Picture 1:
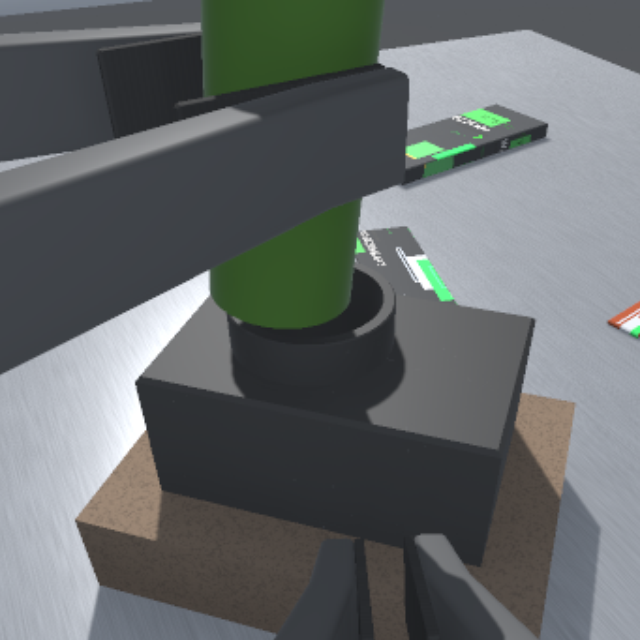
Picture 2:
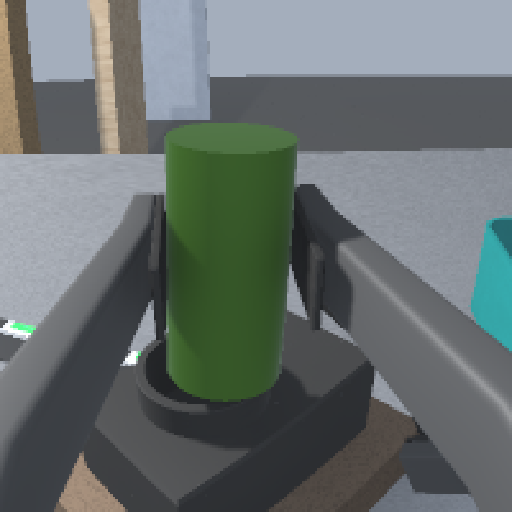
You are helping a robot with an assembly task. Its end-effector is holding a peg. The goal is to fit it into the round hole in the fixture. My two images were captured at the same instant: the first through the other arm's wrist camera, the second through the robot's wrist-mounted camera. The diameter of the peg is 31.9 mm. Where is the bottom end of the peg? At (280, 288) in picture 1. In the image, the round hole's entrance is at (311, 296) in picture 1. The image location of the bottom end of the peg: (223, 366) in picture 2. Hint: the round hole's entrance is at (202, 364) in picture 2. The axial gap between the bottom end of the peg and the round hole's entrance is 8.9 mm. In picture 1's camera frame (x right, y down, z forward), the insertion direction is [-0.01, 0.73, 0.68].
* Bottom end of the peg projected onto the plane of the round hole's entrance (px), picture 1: (283, 322)
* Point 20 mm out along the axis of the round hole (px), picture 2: (199, 313)
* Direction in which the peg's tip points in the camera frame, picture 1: [-0.11, 0.72, 0.68]

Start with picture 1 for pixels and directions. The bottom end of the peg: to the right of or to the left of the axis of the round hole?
Left

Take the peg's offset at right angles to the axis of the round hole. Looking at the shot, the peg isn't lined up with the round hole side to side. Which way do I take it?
Right
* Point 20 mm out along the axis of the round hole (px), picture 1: (308, 220)
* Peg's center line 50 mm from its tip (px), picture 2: (229, 202)
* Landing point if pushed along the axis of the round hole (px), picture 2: (224, 388)
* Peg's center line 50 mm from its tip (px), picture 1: (291, 47)

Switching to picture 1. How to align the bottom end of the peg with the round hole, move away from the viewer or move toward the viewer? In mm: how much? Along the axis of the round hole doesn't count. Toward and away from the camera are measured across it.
Away, 11 mm

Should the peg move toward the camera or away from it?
away

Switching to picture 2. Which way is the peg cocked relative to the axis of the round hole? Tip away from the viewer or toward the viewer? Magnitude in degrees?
Toward, 5°

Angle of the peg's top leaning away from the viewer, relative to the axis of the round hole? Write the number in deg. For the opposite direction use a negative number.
5

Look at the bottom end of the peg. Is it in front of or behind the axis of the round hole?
In front

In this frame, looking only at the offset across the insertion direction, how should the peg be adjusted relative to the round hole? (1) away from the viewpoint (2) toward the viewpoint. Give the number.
1
